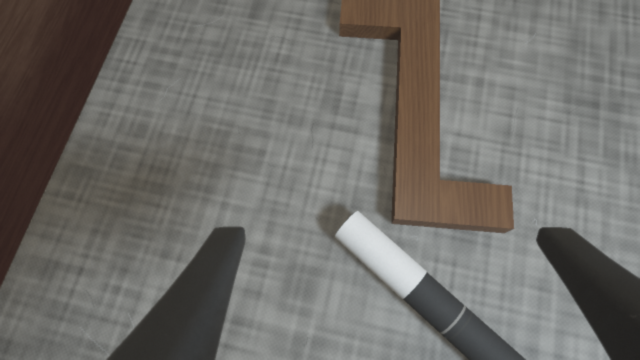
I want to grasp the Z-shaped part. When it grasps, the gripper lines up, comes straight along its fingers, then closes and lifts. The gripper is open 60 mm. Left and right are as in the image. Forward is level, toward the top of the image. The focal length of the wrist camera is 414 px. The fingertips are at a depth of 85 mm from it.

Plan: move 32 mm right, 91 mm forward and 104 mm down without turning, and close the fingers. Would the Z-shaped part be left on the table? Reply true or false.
false
